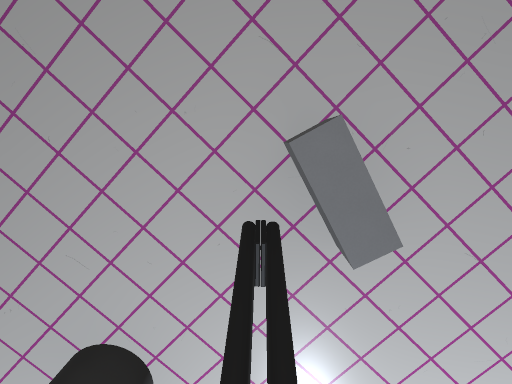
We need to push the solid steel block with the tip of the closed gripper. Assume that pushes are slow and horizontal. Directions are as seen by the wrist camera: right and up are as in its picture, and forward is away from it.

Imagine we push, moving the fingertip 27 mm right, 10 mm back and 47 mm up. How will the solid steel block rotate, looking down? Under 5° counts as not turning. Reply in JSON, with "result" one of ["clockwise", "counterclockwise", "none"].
{"result": "clockwise"}

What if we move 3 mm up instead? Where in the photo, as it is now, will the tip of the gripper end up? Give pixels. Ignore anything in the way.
(260, 234)
